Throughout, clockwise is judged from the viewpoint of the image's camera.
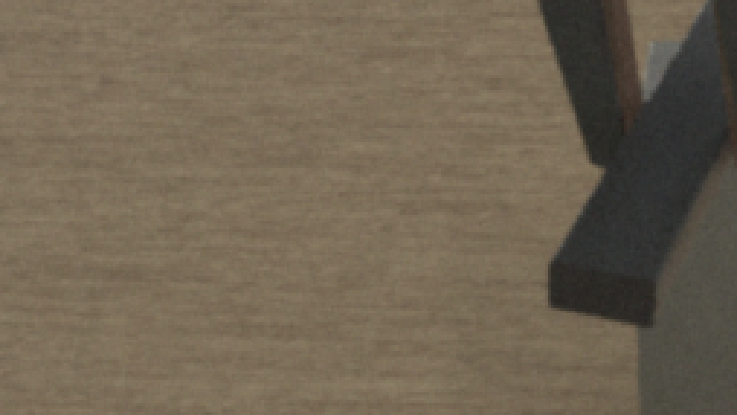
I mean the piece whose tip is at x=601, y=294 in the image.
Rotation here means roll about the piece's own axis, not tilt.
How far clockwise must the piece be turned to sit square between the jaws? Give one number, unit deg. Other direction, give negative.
-12
